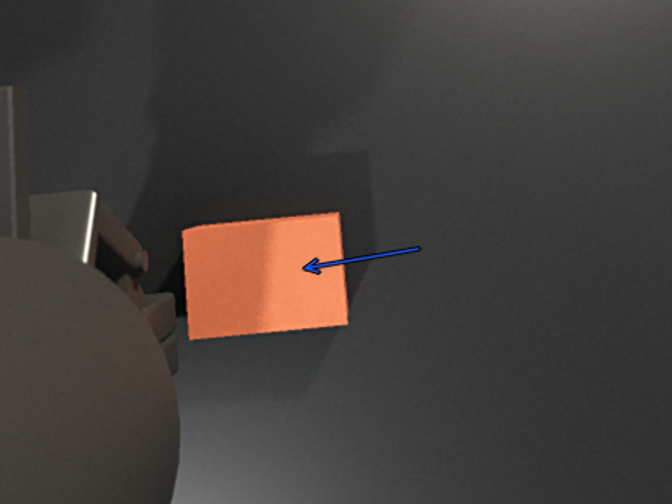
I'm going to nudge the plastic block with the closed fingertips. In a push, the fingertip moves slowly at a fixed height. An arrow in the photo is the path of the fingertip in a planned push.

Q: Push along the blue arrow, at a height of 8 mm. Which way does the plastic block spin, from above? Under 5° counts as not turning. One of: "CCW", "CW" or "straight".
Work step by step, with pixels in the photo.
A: The push goes from (418, 248) to (305, 268).
In the photo, it goes mostly left.
The center of mass is at (268, 272).
The push's line passes through the center of mass.
Pushing left, through the center of mass, slides it with almost no turn.
Answer: straight
